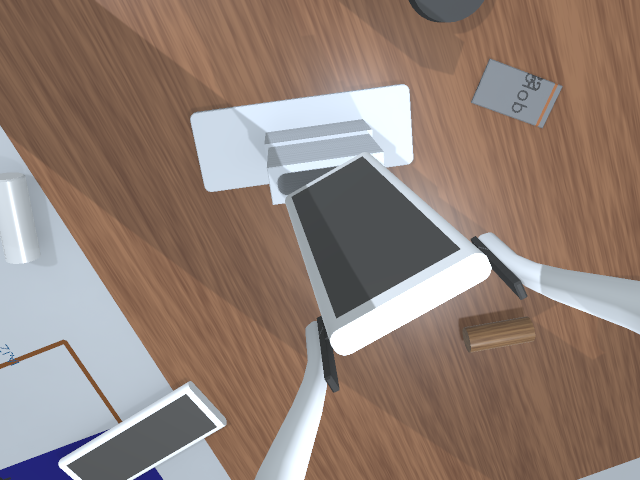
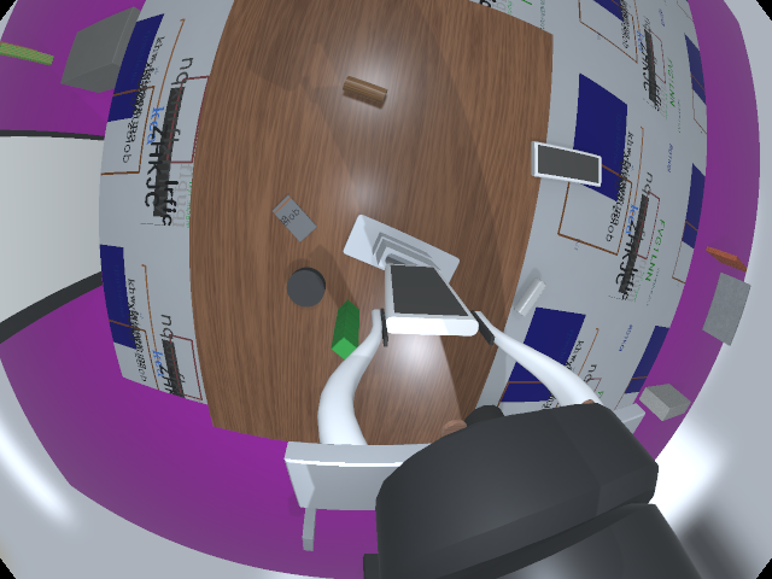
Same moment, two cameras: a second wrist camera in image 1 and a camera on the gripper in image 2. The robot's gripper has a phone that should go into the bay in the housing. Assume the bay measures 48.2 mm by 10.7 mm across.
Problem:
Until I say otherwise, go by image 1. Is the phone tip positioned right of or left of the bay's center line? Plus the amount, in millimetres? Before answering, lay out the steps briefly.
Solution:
Tip at (329, 181), bay at (327, 178)
Gap along the axis ≈ 4.9 mm
Pushed straight in, it lands at (328, 178)
Its miss has a component of 0.6 px right
Scale that way ≈ 2.09 px/mm
Offset = 0.6 / 2.09 = 0.3 mm
=> right, 0.3 mm
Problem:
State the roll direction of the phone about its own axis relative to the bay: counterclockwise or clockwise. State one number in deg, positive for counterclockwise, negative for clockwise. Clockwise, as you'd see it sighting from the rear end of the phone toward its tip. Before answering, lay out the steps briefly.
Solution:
Across its tip, its midline runs from (286, 205) to (372, 157)
Matched to the bay, that would run from (281, 189) to (376, 173)
So it's rolled about 21° counterclockwise
=> +21
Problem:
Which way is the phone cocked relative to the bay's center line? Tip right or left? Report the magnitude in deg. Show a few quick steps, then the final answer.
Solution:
Tip at (329, 181)
50 mm back along its center line: (351, 215)
If it were straight, that would be at (340, 217)
The difference has a component of 10.8 px right
At about 2.61 px/mm, that's 10.8 / 2.61 = 4.1 mm
Its rear end leans asin(4.1 / 50) = 5° that way, so its tip points left
=> left, 5°
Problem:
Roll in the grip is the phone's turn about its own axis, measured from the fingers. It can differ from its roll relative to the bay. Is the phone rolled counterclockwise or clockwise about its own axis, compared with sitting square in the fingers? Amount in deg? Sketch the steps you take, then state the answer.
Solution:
Across its tip, its midline runs from (286, 205) to (372, 157)
Square in the fingers, that would run from (286, 205) to (372, 157)
So it's rolled about 0°
=> 0°
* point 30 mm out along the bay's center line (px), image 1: (333, 197)
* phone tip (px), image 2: (411, 269)
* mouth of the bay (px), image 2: (410, 268)
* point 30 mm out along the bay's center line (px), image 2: (416, 277)
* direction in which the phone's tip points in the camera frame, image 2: [0.00, -0.29, 0.96]
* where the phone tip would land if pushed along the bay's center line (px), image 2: (410, 268)
